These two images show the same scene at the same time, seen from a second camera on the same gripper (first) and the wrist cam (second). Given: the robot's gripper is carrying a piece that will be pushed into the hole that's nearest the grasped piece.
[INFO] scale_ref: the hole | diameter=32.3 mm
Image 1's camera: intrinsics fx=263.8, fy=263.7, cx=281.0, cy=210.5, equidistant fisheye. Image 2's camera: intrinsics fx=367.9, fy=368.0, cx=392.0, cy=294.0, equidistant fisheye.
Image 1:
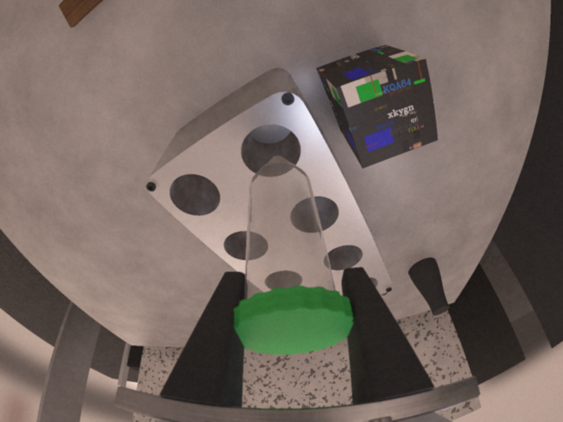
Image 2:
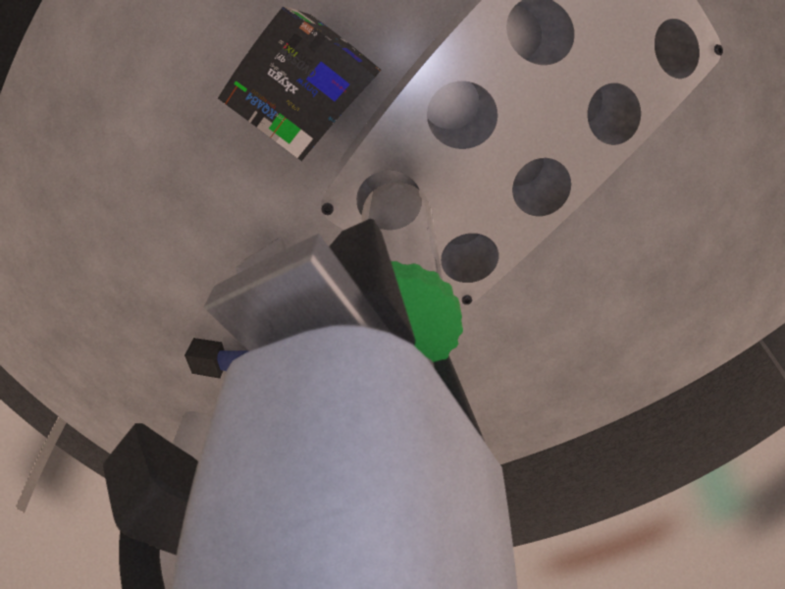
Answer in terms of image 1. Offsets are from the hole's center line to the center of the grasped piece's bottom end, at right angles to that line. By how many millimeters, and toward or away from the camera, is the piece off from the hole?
6.0 mm away from the camera.
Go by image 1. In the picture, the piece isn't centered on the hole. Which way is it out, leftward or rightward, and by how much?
Rightward, 3.2 mm
